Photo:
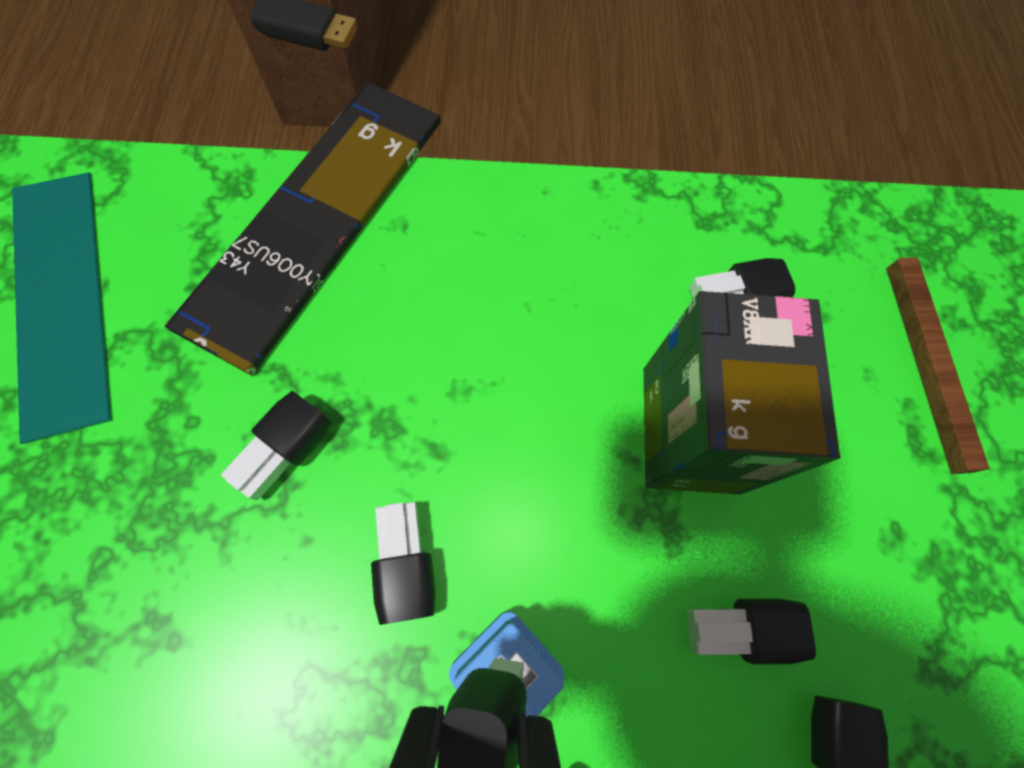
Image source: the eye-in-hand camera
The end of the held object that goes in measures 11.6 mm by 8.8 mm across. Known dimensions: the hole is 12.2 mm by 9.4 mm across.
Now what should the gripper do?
Swing the held object's back end 12 degrees to the right and 10 degrees toward the top of the picture, pivoting on its tip. Roll it 41 degrees clockwise, as seen from its back end. Move the held object 0.1 cm to the right and 0.2 cm toward the bottom of the picture. Then guide it straight in.
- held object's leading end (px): [507, 687]
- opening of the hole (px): [508, 684]
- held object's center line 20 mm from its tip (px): [487, 727]
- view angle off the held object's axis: 22 degrees
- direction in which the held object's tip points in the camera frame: [0.18, 0.15, 0.97]
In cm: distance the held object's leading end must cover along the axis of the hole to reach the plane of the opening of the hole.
Unclear from nearly end-on: about 1.3 to 3 cm. A look from the side would settle it.
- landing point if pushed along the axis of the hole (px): [504, 675]
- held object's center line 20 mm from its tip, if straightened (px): [510, 705]
